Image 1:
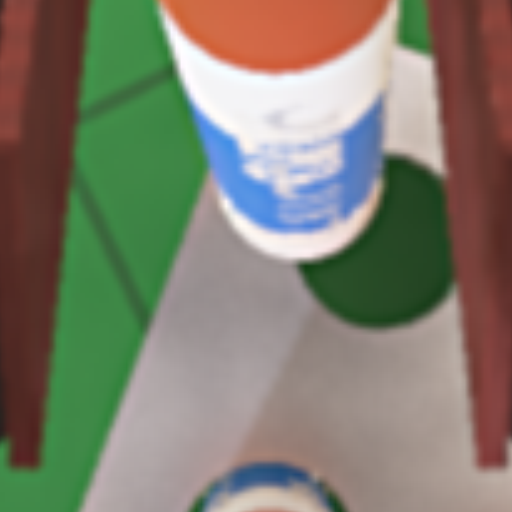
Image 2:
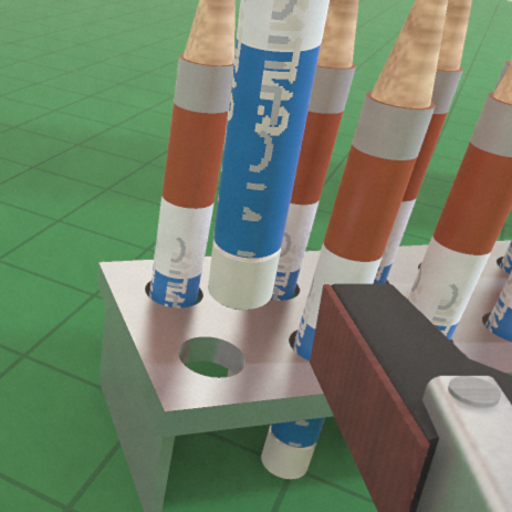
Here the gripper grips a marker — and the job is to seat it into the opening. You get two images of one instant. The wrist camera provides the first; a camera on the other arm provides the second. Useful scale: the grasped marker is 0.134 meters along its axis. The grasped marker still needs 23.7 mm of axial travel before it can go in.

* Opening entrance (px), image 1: [381, 239]
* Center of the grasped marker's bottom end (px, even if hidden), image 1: [299, 178]
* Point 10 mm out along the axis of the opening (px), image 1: [387, 237]
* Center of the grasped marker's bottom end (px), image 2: [239, 293]
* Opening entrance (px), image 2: [211, 356]
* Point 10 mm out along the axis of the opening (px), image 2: [218, 322]
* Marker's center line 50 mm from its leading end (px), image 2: [277, 44]
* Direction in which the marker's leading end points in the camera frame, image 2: [0.00, 0.76, 0.65]
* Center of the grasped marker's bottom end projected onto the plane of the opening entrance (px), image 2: [220, 380]
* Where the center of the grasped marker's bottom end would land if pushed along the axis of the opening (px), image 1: [294, 191]
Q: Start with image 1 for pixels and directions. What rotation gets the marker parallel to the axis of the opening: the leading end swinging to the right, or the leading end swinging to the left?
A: Left
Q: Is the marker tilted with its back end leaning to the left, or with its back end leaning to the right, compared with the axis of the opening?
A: Left
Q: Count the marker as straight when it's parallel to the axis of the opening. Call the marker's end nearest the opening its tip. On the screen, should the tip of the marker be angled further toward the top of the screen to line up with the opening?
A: Yes
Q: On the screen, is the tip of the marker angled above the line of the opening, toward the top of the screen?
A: No
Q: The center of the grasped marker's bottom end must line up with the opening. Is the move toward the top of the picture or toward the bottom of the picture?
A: Down
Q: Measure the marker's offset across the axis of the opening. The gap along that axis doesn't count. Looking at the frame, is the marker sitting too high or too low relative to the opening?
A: Too high
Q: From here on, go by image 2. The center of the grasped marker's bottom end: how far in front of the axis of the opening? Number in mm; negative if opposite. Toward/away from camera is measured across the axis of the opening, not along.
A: +9
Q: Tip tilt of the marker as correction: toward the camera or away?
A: As correction, the tip should be tilted 6° toward the camera.
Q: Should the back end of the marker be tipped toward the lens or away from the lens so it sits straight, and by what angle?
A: Away from the lens, 6°
